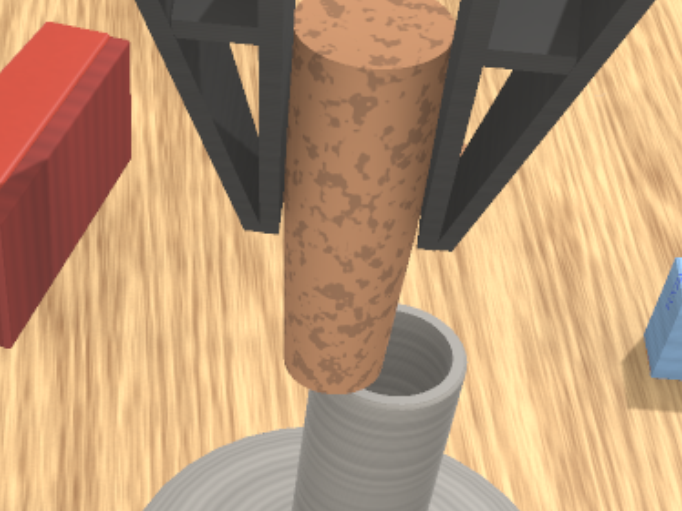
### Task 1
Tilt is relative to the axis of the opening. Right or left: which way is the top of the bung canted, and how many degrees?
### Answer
Left, 1.7 degrees
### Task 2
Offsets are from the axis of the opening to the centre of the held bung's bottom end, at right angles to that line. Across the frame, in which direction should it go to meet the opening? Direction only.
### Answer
right
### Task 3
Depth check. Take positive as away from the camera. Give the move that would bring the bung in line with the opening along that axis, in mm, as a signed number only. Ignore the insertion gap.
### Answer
+7
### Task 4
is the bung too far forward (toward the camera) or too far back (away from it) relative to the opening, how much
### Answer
too far forward, 7 mm
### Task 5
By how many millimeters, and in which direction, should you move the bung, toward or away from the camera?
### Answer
7 mm away from the camera
